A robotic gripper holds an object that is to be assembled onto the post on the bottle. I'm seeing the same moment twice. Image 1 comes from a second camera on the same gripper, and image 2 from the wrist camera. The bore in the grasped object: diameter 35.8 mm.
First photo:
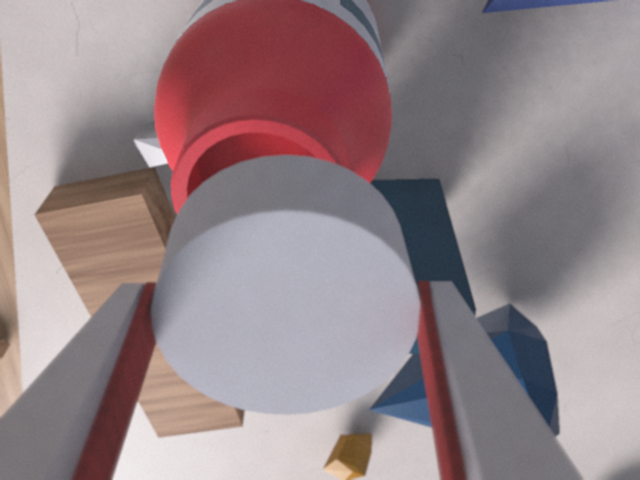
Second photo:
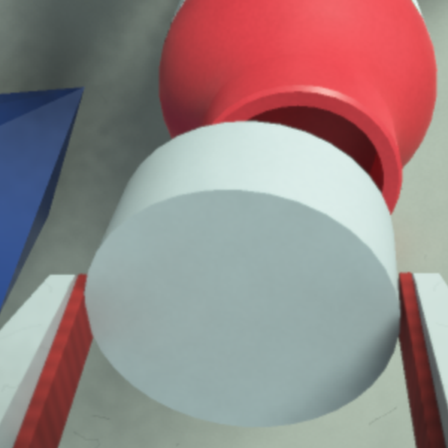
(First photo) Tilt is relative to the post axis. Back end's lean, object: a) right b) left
a

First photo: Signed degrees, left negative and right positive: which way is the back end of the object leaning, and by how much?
+3°

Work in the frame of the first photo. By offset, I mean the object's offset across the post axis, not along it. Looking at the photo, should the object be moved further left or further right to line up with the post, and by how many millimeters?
Further left, 6 mm
